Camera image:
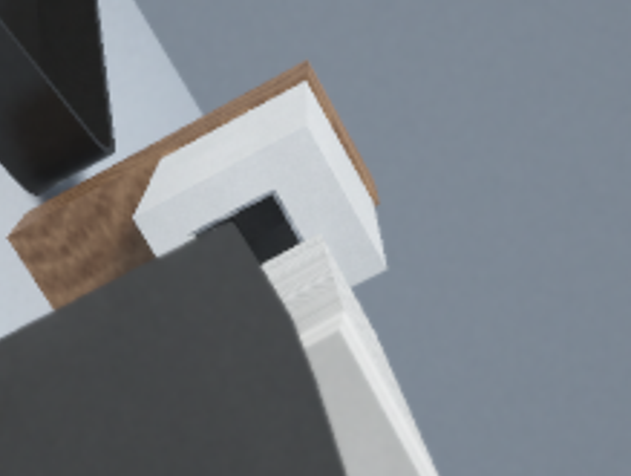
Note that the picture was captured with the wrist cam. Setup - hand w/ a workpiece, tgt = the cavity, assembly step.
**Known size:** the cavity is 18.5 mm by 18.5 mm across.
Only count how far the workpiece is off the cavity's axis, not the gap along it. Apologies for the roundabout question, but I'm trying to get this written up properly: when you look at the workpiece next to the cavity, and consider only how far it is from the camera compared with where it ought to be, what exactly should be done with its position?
Move it farther from the camera
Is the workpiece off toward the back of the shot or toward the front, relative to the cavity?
Toward the front
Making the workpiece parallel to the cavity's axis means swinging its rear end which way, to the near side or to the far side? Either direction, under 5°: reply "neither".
Far side
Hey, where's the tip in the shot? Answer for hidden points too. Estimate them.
[297, 310]
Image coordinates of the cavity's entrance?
[255, 253]
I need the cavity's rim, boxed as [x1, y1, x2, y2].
[194, 195, 315, 309]
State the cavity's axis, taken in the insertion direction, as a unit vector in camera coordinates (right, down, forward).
[0.00, -0.26, 0.96]
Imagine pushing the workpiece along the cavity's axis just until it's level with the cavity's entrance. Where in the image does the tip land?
[298, 187]
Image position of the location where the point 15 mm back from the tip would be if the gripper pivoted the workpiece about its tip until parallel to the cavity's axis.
[296, 351]
